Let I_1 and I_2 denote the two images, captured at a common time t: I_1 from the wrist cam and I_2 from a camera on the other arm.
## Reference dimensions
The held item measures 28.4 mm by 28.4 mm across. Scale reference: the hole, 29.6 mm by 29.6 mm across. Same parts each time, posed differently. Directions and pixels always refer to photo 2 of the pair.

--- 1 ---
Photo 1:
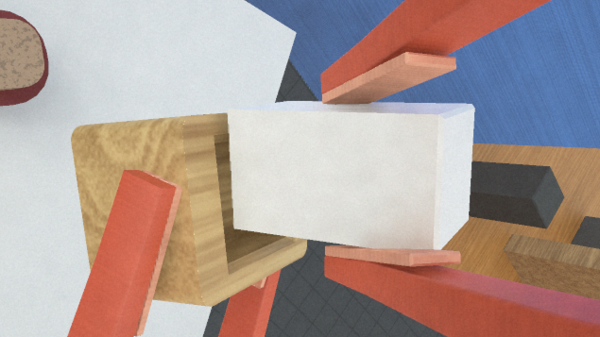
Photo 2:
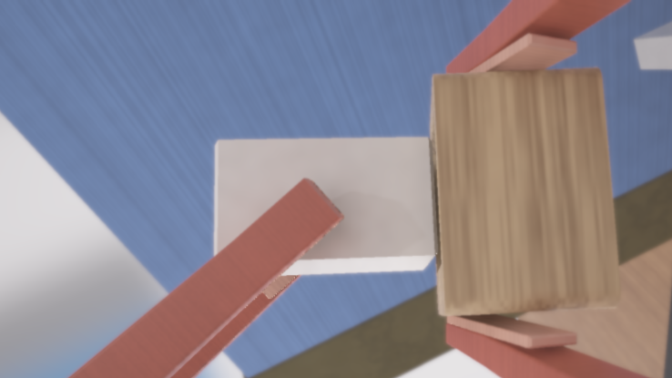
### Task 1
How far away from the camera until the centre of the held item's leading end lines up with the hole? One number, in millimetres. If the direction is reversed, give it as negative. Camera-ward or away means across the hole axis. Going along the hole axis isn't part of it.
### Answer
-8.7
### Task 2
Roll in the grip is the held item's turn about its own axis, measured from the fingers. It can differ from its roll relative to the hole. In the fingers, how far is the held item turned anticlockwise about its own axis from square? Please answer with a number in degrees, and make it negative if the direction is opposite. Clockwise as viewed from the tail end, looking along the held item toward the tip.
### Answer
14
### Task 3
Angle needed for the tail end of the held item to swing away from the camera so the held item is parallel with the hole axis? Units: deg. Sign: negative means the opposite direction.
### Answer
5
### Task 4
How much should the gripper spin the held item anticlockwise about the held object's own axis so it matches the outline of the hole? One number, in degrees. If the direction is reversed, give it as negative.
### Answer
-2
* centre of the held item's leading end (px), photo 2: [429, 208]
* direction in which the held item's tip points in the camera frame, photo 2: [0.99, -0.03, 0.10]

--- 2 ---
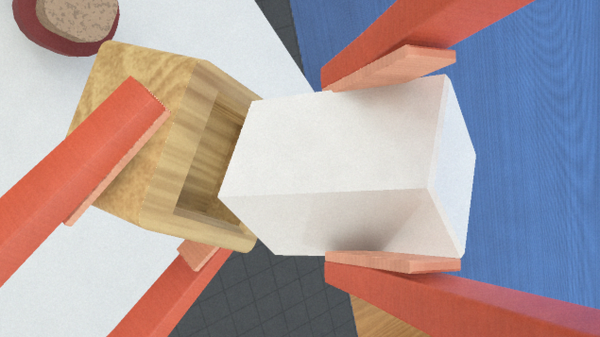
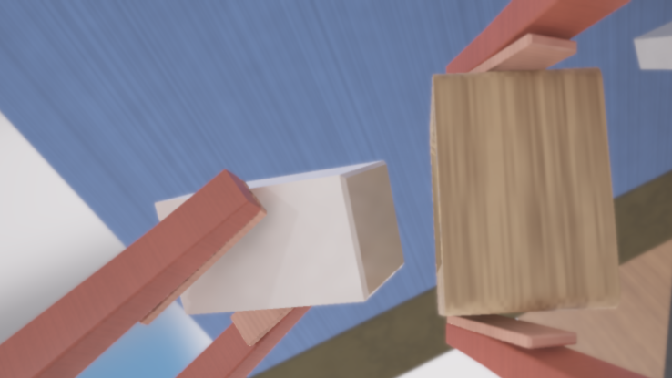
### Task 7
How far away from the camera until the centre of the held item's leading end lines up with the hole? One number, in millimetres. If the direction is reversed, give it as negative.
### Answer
1.8
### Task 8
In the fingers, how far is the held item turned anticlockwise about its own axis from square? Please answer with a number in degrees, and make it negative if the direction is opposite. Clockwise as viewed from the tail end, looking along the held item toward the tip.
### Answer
-31
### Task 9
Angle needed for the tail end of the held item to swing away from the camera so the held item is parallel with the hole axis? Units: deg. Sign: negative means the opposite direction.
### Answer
-18
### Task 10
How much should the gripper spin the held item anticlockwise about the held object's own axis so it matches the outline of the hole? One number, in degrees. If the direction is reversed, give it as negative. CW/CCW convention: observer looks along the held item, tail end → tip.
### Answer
20
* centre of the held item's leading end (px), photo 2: [378, 225]
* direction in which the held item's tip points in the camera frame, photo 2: [0.95, -0.10, -0.30]

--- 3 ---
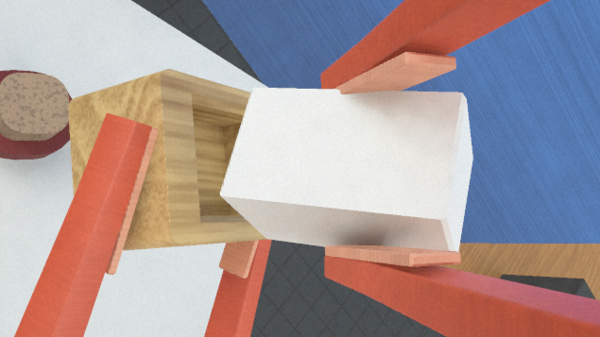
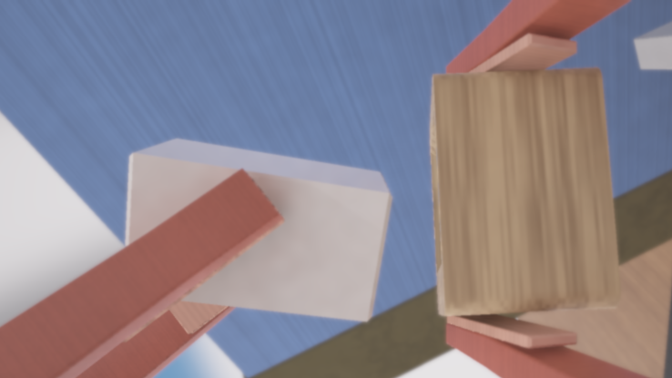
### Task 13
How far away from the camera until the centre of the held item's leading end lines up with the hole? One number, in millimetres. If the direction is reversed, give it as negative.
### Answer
5.4
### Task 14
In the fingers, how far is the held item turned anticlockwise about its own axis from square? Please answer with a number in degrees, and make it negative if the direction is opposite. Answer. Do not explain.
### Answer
-22
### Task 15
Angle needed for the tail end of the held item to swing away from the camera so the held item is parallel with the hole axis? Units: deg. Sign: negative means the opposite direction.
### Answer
10
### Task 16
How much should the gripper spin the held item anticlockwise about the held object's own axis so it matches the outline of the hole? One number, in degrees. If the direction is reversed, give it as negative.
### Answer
23
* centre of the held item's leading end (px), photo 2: [377, 241]
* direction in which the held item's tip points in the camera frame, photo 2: [0.97, 0.14, 0.18]

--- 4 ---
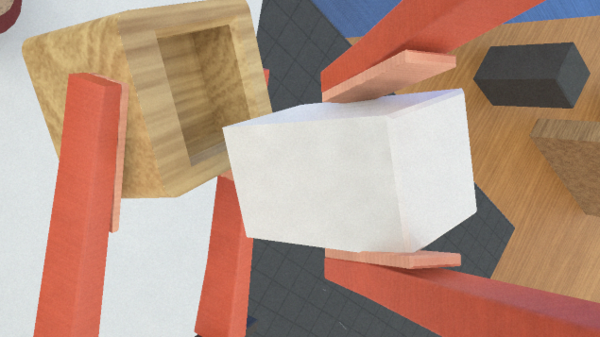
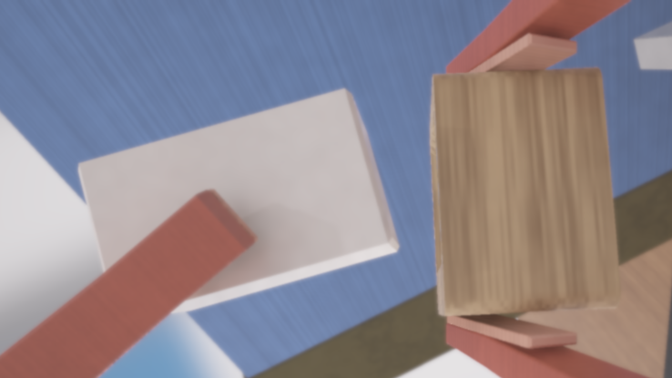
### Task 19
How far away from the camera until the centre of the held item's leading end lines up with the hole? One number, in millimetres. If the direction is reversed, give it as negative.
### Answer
22.7
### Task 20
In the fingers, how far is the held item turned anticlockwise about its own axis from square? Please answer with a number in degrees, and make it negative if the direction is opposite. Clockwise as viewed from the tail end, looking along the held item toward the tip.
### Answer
18
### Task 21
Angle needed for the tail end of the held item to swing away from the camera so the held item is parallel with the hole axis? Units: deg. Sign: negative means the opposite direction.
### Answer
2
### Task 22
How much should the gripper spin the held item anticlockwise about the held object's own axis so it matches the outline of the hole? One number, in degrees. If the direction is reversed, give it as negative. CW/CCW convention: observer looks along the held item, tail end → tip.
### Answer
3
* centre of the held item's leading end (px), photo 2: [378, 178]
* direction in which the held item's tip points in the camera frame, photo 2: [0.96, -0.27, 0.01]

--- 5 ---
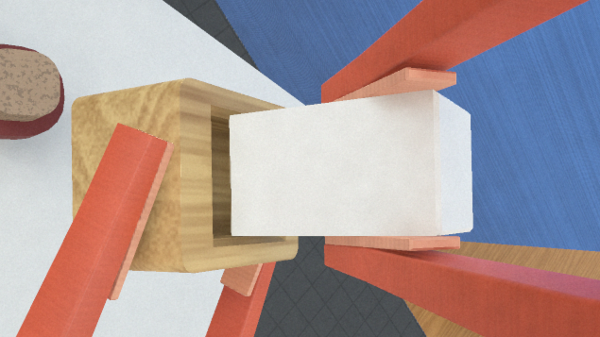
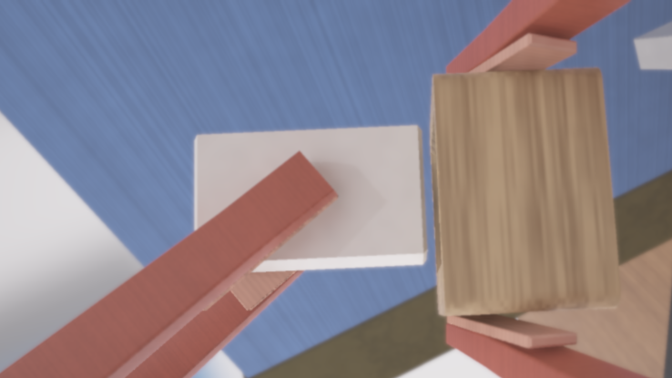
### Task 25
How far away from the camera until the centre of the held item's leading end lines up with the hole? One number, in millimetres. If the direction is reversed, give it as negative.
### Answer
0.0
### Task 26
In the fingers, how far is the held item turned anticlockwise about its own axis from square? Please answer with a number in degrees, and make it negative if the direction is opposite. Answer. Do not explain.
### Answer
0
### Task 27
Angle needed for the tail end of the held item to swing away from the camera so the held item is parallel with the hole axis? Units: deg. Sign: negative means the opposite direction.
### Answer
0
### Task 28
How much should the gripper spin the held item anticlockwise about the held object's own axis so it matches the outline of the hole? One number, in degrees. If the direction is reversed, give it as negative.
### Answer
0
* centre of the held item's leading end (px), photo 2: [424, 201]
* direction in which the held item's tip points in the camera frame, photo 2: [1.00, -0.05, 0.01]
